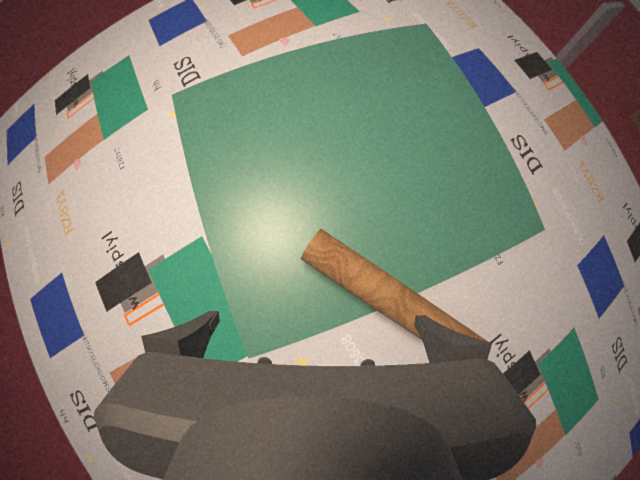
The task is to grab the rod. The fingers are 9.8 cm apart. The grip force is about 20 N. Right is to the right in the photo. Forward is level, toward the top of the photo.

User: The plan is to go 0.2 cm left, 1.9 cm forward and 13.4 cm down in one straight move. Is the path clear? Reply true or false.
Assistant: false
